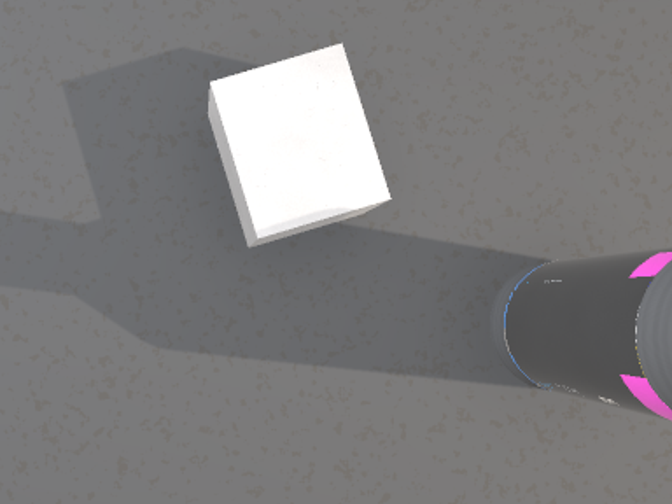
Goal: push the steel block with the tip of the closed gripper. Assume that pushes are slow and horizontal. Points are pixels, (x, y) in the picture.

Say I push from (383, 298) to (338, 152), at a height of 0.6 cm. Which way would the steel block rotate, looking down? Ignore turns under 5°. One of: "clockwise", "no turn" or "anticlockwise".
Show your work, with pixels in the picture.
In the picture, it goes mostly up.
The center of mass is at (291, 152). Projected to the push's height, it's at (286, 161).
The push's line passes right of the center of mass.
Pushing up, right of the center of mass, turns it counterclockwise.
Answer: anticlockwise
